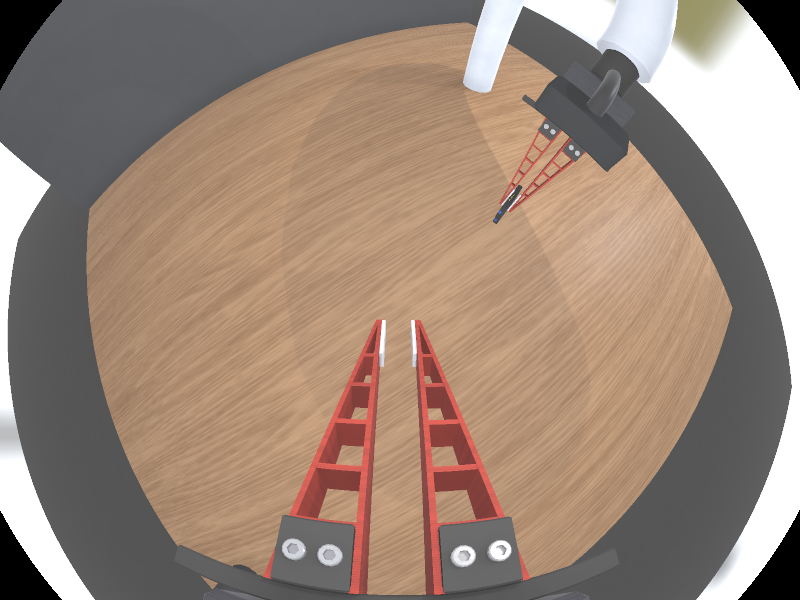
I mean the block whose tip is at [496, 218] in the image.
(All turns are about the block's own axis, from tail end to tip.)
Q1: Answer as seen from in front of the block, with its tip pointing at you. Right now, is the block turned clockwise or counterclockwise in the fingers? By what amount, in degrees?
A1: counterclockwise, 8°
